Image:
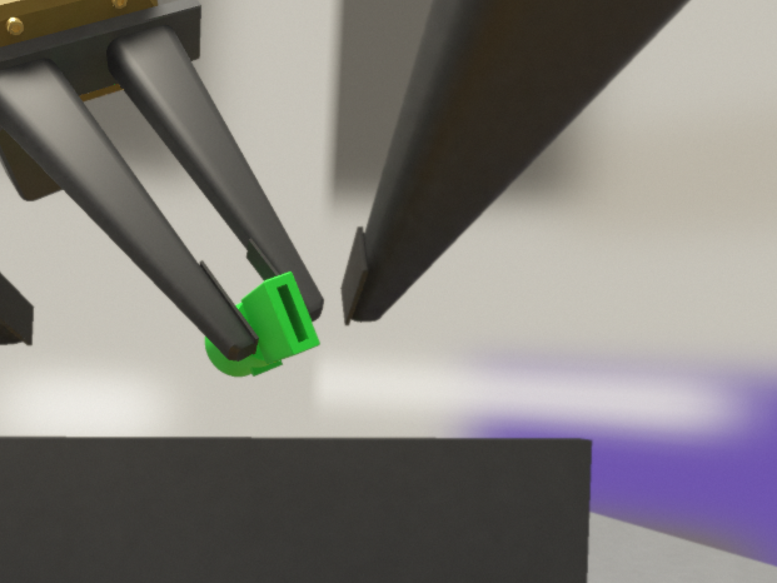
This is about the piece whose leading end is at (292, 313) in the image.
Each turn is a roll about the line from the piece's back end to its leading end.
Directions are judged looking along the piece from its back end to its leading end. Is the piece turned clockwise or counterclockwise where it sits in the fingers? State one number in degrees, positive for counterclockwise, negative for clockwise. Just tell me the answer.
6
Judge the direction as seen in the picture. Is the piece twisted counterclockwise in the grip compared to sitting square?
no
